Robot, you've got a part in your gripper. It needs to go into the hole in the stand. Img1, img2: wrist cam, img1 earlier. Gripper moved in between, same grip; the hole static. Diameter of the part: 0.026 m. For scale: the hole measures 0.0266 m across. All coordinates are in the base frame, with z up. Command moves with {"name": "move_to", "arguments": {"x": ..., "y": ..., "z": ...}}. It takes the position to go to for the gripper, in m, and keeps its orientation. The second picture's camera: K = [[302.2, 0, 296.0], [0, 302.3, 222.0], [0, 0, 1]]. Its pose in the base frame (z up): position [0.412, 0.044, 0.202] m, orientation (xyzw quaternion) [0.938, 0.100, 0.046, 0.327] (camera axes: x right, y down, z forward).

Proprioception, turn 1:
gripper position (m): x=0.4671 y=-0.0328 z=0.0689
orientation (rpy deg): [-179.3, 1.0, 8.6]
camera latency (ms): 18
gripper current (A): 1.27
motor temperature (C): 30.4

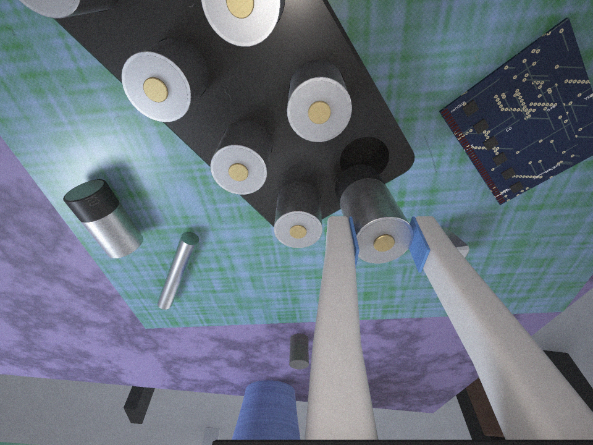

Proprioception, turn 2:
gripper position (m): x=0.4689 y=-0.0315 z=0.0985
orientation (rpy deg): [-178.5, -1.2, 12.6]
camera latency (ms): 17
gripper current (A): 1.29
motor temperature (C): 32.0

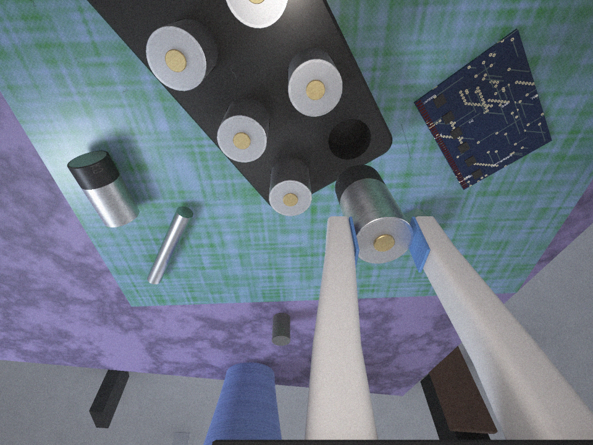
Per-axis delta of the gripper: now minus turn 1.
x=0.0018 y=0.0013 z=0.0296
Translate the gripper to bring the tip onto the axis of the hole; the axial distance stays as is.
{"name": "move_to", "arguments": {"x": 0.4658, "y": -0.0197, "z": 0.0985}}
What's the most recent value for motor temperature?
32.0 C
